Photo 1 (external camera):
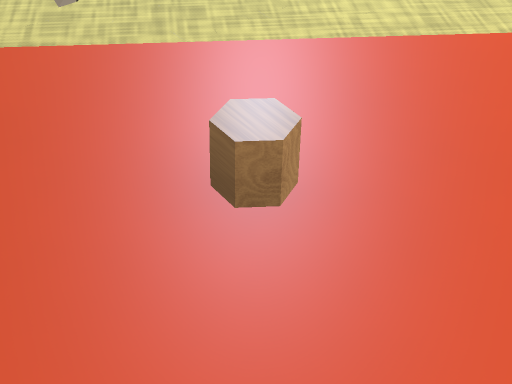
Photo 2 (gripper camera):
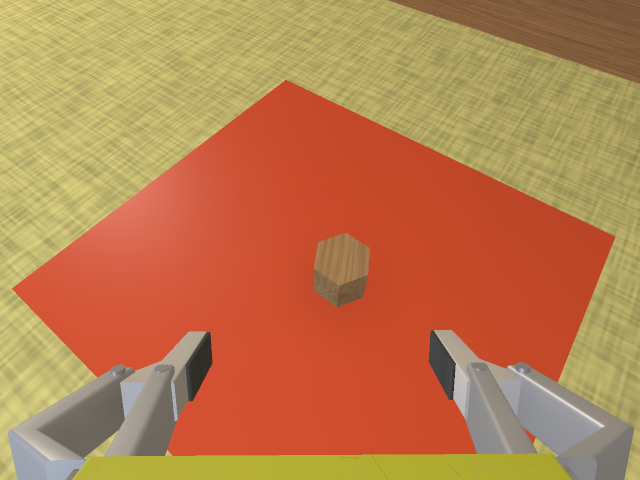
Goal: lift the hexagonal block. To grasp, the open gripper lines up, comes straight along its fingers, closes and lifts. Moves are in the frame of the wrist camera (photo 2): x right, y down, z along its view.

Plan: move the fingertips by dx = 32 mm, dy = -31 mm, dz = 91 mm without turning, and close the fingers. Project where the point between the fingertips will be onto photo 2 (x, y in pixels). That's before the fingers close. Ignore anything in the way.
[367, 262]

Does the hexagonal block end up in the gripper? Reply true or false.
true
